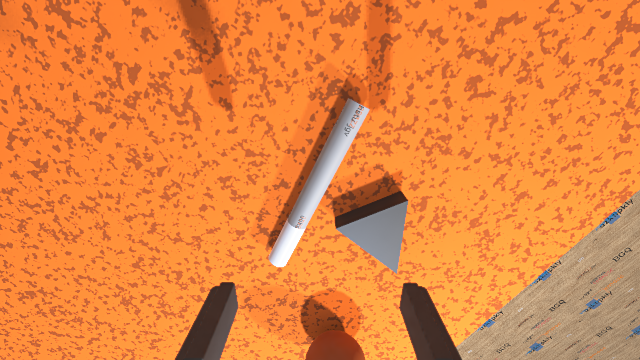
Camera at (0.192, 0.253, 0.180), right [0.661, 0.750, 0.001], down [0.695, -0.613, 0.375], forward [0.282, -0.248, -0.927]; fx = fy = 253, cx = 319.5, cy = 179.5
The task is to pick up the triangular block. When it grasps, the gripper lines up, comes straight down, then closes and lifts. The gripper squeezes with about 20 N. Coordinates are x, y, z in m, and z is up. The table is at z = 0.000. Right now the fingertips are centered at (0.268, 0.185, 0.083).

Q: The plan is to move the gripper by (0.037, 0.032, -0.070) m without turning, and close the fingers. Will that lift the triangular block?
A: Yes

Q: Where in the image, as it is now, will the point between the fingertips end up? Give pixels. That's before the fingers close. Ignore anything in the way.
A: (381, 229)
